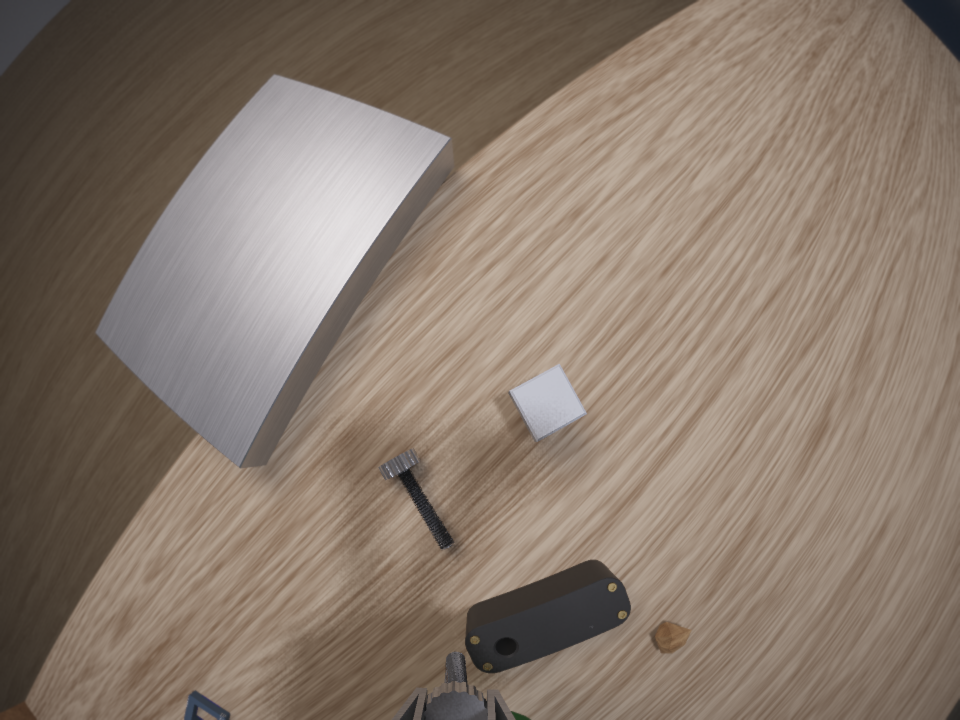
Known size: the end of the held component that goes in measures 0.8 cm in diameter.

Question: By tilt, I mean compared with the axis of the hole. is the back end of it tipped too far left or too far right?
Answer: right

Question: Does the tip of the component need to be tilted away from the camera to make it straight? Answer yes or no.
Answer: no

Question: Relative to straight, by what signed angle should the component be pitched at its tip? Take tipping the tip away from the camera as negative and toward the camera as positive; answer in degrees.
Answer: +7°

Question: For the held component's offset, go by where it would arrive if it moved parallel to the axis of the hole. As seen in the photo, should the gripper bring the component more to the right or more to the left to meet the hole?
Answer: It should bring it more to the right.

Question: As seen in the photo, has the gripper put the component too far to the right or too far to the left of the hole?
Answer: It has put it too far to the left.

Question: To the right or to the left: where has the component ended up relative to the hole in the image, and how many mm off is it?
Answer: To the left, 20.9 mm

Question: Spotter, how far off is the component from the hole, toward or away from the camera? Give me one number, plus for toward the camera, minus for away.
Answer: +5.6 mm

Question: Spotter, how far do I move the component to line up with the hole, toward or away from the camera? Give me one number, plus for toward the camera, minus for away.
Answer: -5.6 mm
